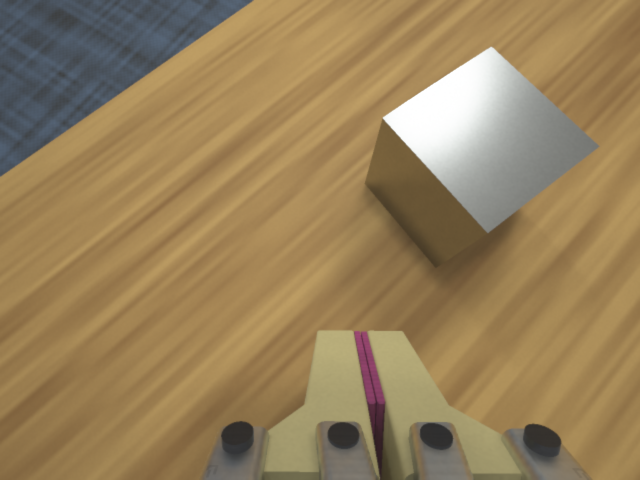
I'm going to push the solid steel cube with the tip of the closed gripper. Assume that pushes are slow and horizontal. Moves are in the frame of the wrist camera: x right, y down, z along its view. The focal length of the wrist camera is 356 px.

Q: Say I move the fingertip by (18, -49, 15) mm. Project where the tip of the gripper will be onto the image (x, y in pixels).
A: (414, 187)

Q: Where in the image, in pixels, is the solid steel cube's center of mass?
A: (460, 168)

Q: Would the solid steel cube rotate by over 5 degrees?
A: Yes.
